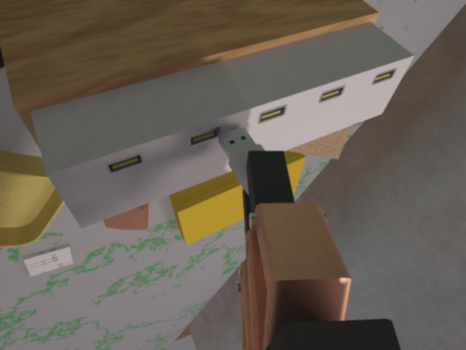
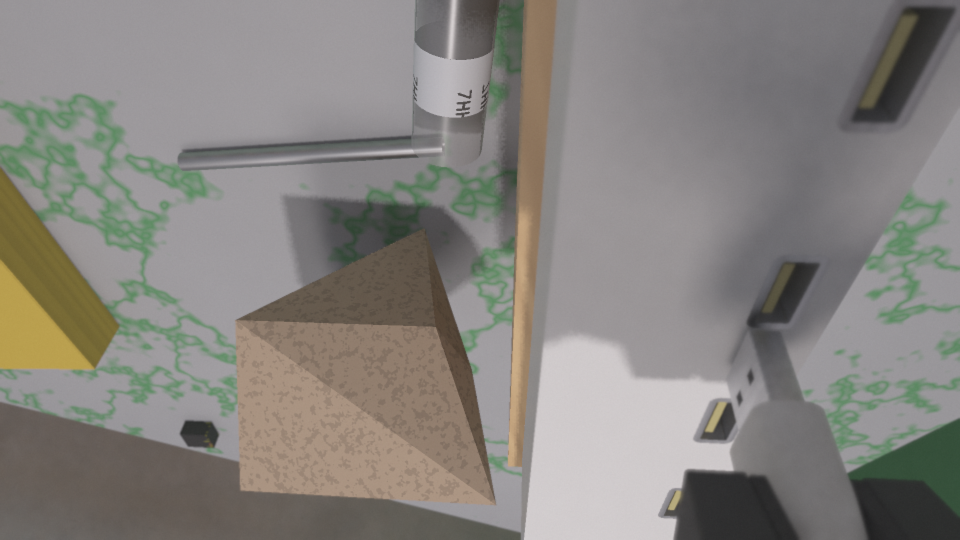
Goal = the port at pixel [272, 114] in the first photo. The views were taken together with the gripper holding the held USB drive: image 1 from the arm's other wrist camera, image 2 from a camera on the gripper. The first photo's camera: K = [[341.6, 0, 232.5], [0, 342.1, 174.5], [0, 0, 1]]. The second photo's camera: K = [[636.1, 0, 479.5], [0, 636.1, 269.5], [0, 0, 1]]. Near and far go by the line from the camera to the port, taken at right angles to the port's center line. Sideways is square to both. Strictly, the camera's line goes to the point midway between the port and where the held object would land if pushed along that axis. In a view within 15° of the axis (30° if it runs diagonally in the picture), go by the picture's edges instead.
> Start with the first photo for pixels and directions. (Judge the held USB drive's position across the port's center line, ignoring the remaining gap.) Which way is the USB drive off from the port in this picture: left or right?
left
